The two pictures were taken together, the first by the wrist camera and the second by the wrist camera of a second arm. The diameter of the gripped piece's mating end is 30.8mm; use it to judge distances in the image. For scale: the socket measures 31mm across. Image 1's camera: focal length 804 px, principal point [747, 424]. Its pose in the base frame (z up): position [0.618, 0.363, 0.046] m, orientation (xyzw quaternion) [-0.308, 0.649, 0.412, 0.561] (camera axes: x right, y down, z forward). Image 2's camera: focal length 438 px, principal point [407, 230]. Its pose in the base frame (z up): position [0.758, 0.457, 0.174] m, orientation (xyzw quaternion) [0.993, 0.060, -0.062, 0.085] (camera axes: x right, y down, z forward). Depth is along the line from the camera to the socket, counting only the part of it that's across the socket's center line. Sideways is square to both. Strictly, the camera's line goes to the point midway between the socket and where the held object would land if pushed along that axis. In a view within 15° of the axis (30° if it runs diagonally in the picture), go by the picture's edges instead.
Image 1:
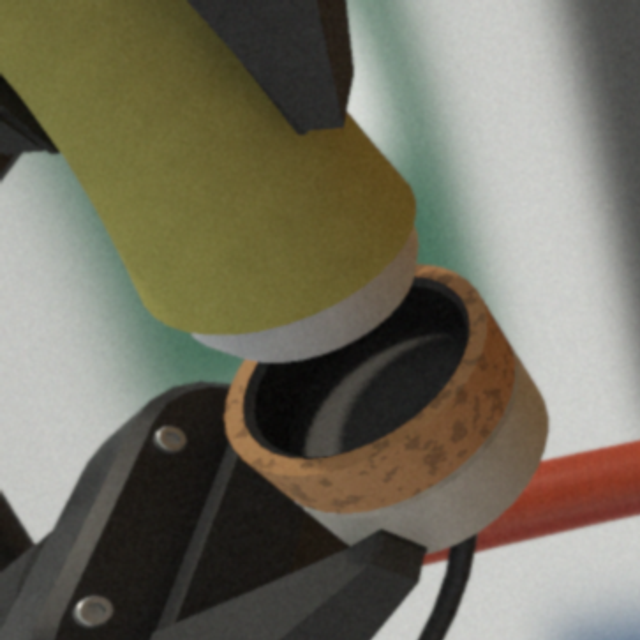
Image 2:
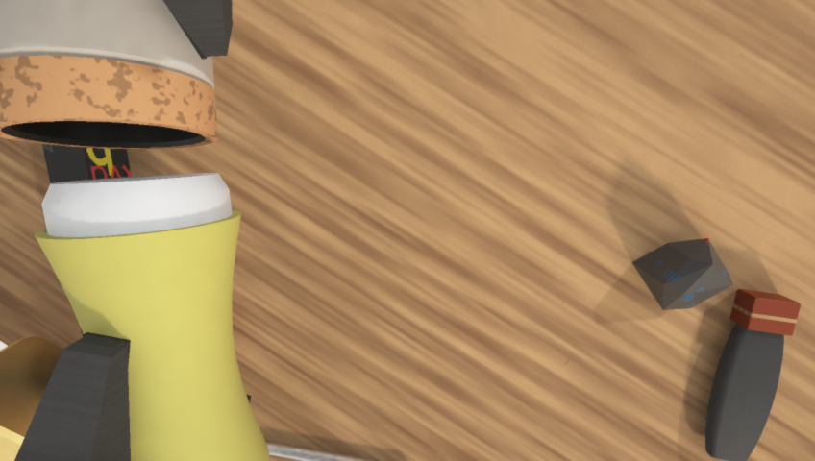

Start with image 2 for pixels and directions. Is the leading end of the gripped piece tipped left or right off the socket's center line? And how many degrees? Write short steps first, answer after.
Leading end at [141, 177]
50 mm back along its center line: [178, 413]
If it were straight, that would be at [161, 429]
The difference has a component of 19.3 px right
At about 5.68 px/mm, that's 19.3 / 5.68 = 3.4 mm
Its rear end leans asin(3.4 / 50) = 4° that way, so its leading end points left
=> 4 deg left
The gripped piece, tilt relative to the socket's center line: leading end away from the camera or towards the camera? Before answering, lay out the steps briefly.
If it were straight, the gripped piece would be seen about 86° from end-on
It's seen about 92° from end-on
Its rear end leans 92 - 86 = 6° away from the camera, so its leading end points towards the camera
=> towards
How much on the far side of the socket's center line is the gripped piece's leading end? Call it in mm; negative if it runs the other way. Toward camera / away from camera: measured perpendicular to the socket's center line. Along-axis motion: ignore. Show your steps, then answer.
Image 2: leading end at [141, 177], socket at [114, 136]
Image 1: leading end at [314, 286], socket at [356, 360]
Let g be the gap along the axis, d the offset away from image 2's camera, and s the offset to the right in image 2
s ≈ 3.9 mm
In image 2 it looks 7.6 mm out along the axis: 0.99 g + 0.14 d = 7.6
In image 1 it looks 10.9 mm out along the axis: 0.81 g - 0.56 d + 0.17 s = 10.9
Solving: g = 8.5 mm, d = -6.0 mm
=> -6.0
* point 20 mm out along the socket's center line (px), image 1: [262, 251]
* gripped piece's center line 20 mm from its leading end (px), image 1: [228, 158]
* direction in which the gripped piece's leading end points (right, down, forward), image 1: [0.07, 0.60, 0.80]
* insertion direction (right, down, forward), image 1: [0.18, 0.58, 0.79]
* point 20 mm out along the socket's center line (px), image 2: [122, 237]
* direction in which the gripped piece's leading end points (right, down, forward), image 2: [-0.05, -0.98, -0.18]
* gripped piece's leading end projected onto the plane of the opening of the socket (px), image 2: [137, 133]
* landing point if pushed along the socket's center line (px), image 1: [349, 328]
